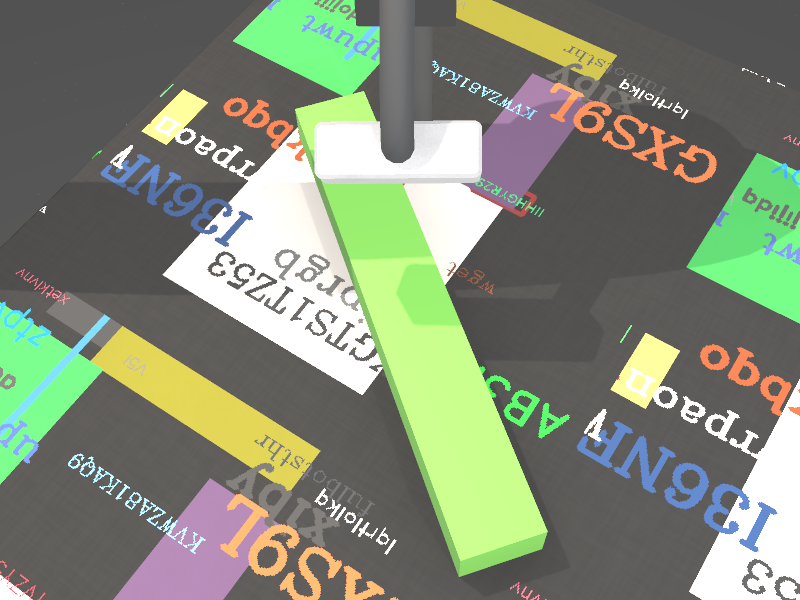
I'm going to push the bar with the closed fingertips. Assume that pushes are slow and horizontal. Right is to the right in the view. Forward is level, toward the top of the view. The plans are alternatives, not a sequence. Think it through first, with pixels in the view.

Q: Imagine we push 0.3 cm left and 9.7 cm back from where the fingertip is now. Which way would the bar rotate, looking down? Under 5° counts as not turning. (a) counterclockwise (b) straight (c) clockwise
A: Center of mass: (406, 306)
Path: (409, 118) to (404, 267)
Looking along the push, its line passes 0.1 cm right of the center of mass.
The fingertip meets that side 70° from head-on, so it slides along it, and the force ends up right of the center of mass.
That turns it counterclockwise.
Answer: a

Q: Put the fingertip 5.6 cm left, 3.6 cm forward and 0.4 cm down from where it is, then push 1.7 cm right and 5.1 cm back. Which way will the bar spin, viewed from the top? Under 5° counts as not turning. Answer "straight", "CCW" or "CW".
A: Center of mass: (406, 306)
Path: (311, 76) to (338, 145)
Looking along the push, its line passes 0.2 cm right of the center of mass.
That leaves almost no lever to turn it.
Answer: straight
